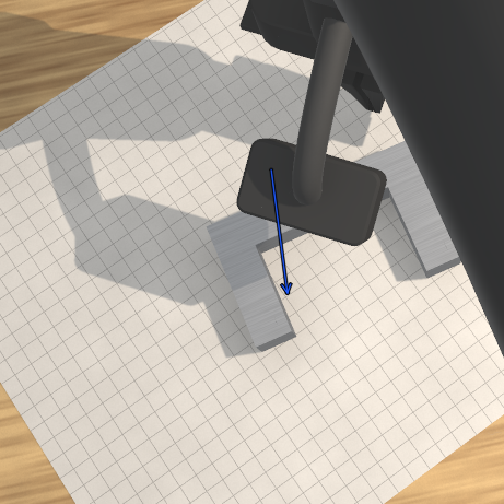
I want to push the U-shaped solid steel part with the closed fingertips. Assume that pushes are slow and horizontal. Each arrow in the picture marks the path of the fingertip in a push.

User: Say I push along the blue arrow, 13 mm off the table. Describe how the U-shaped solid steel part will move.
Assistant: It slides, and turns counterclockwise by about 35° (seen from above).
